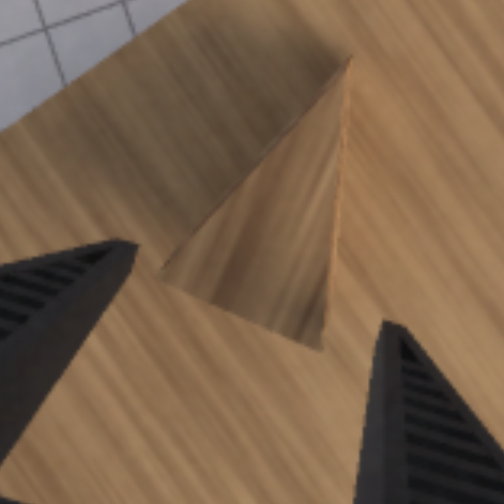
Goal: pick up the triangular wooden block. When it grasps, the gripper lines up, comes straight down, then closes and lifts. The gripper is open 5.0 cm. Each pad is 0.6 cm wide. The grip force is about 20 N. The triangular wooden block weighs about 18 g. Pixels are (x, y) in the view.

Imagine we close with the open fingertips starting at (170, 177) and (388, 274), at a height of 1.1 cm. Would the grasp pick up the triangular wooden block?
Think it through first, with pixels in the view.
Way in: clear.
The fingers overlap it by 2.2 cm from their tips.
Width at the pads: 2.9 cm
Once gripped, the pads press on it about 20° from head-on.
Weight: about 18 g
Center of mass: (282, 213), 0.4 cm horizontally from the middle of where it's gripped
The pads can hold that.
Answer: Yes.
